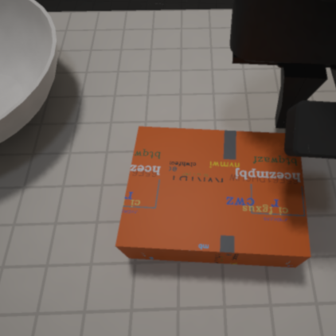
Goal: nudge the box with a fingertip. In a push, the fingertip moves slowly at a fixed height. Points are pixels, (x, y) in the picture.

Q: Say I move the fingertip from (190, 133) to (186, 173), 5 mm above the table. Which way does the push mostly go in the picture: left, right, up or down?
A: down

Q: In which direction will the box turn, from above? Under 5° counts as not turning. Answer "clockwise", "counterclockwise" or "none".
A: counterclockwise
